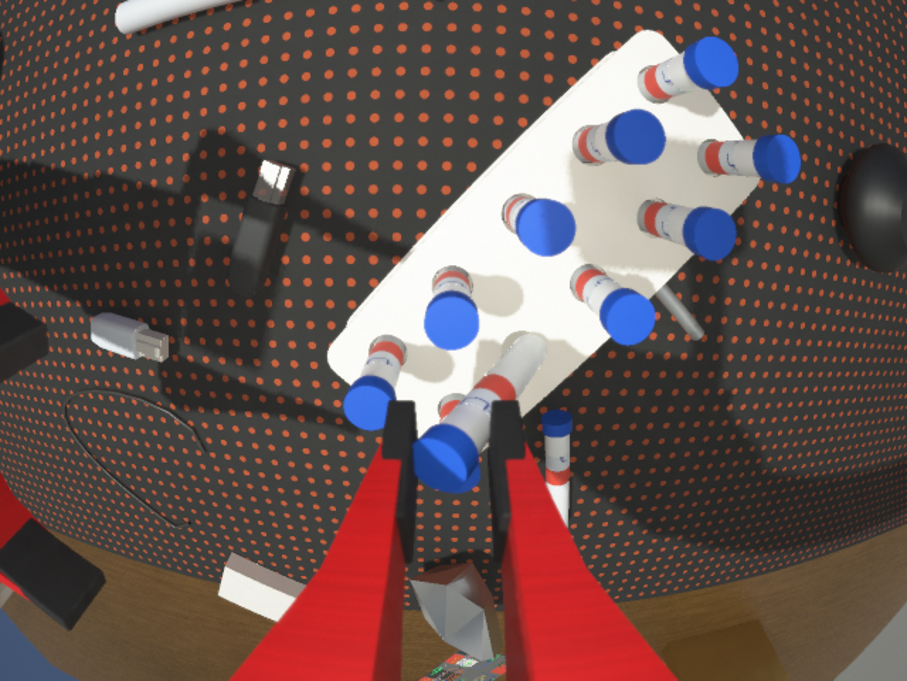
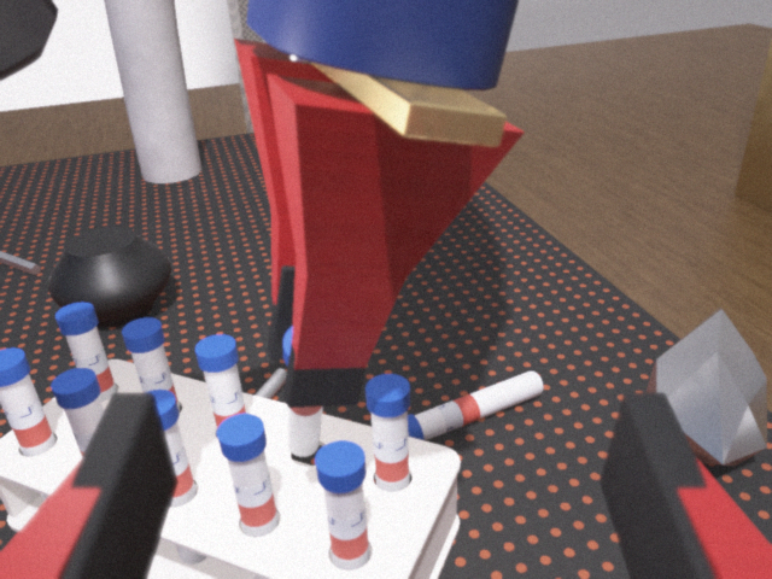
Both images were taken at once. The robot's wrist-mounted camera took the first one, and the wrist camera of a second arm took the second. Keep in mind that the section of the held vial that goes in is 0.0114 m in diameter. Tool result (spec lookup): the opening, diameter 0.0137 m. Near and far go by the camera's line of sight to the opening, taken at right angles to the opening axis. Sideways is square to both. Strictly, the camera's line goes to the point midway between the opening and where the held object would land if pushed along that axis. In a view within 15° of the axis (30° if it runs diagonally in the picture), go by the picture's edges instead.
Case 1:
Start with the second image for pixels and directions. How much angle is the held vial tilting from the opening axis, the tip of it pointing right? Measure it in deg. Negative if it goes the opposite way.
-4.5
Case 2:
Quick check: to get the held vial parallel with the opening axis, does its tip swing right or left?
Right
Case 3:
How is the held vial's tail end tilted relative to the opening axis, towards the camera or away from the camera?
Towards
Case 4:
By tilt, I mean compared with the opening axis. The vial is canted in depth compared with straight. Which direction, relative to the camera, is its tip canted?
Away from the camera
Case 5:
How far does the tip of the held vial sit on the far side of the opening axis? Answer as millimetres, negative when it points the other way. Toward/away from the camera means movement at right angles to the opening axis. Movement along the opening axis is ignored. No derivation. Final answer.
+3
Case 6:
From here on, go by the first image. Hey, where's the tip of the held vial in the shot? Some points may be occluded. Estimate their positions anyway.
[531, 348]
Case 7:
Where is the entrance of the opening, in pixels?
[520, 349]
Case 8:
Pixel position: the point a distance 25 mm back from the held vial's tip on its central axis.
[507, 379]
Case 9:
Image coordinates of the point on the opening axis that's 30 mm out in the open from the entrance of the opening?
[535, 389]
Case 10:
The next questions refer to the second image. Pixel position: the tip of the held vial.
[303, 442]
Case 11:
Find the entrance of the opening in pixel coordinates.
[309, 452]
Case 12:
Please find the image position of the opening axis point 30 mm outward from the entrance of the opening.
[299, 386]
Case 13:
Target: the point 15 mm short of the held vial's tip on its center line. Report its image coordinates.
[304, 425]
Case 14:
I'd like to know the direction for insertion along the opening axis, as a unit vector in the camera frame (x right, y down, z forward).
[0.04, 0.85, 0.52]
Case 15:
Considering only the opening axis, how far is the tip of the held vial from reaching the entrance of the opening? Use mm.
2 mm
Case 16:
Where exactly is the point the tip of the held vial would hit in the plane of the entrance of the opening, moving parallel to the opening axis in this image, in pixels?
[304, 447]
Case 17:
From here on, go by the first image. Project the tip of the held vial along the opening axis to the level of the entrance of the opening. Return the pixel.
[530, 346]
